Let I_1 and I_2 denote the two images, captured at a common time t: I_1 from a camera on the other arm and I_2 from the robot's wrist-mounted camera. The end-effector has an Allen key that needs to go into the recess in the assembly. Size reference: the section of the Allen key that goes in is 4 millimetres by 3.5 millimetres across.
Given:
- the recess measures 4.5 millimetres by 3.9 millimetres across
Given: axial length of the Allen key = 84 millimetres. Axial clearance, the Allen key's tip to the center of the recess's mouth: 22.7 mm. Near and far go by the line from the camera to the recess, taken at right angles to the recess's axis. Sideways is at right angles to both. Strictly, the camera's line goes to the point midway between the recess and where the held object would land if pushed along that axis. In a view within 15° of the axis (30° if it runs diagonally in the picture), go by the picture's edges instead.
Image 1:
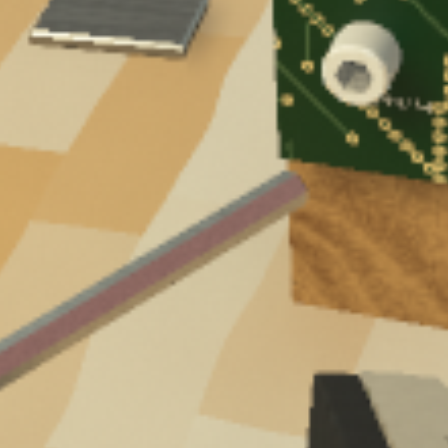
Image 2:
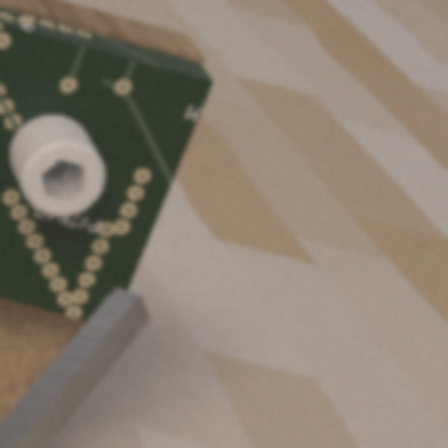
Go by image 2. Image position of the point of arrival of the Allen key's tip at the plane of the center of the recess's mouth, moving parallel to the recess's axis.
[63, 181]
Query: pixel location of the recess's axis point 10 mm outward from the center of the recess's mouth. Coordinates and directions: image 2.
[90, 233]
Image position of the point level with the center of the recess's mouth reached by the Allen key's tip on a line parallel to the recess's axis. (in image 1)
[353, 77]
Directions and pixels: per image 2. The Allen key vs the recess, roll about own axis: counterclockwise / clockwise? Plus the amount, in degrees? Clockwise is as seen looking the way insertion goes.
Counterclockwise, 16 degrees
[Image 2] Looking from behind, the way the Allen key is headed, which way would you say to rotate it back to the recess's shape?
Clockwise.
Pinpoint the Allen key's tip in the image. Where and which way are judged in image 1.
[297, 185]
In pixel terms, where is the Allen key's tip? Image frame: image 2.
[127, 309]
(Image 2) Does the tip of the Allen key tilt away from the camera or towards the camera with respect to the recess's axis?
Away
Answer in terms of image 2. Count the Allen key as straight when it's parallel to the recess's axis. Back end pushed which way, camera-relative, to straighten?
Away from the camera.
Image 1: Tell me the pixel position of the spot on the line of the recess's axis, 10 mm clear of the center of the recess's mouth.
[330, 122]
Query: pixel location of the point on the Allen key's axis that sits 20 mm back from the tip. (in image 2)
[36, 419]
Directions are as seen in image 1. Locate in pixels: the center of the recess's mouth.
[354, 77]
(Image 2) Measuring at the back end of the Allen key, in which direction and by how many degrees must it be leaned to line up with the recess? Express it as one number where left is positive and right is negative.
-28°
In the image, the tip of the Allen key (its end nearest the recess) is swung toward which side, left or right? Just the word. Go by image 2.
right
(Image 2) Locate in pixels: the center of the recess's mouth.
[64, 180]
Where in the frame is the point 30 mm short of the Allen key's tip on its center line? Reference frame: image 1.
[69, 323]
